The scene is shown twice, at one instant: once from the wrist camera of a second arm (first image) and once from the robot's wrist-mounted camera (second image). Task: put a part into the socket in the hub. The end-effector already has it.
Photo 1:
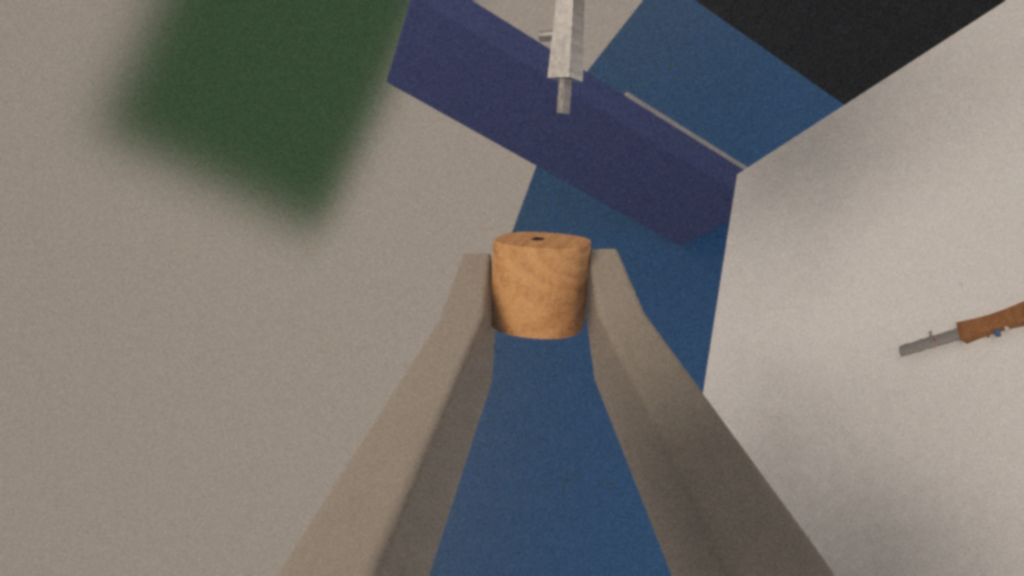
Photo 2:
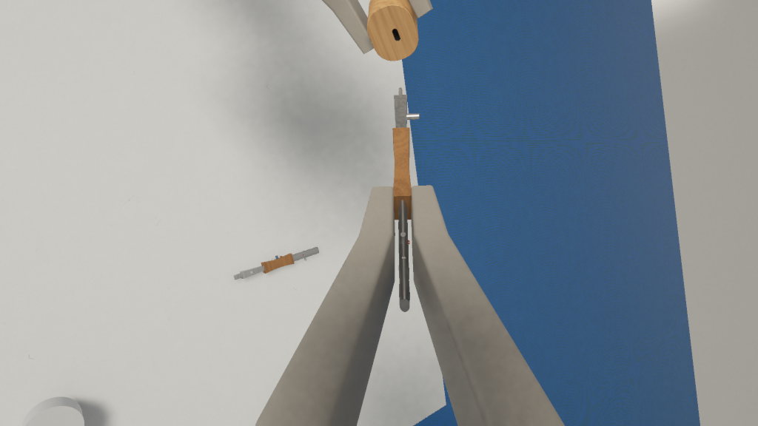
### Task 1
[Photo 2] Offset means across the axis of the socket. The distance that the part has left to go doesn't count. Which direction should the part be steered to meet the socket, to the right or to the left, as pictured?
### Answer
It should be steered to the left.
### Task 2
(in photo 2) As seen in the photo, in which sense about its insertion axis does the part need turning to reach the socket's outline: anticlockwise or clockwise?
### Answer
anticlockwise
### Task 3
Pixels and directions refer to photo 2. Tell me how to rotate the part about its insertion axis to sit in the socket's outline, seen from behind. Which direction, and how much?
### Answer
Counterclockwise, 18.0 degrees
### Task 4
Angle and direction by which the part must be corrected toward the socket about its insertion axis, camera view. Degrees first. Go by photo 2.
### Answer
18.0° counterclockwise
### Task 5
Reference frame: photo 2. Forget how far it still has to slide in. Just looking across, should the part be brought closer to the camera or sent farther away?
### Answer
closer
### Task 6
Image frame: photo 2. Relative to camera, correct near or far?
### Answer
Near
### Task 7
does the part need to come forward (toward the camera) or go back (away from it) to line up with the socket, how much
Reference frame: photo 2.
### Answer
forward, 9 mm
